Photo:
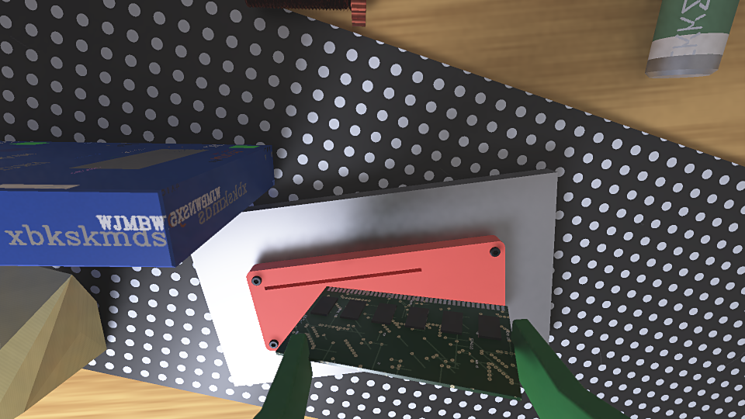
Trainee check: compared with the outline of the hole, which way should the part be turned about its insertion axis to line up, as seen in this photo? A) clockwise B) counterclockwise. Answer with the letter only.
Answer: B

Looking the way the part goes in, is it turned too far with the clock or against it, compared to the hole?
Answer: With it

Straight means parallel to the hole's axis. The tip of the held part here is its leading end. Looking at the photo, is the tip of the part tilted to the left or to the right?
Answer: To the right.

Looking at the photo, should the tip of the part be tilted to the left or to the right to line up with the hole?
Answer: To the left.

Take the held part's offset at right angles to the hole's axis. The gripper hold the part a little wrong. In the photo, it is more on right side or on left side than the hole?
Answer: Right side

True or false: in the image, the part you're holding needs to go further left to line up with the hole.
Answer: True

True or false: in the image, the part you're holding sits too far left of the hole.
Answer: False

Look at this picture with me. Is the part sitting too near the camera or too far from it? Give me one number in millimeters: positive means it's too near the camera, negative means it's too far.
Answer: +3 mm

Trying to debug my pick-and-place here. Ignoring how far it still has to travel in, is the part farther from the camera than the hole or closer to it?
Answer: Closer
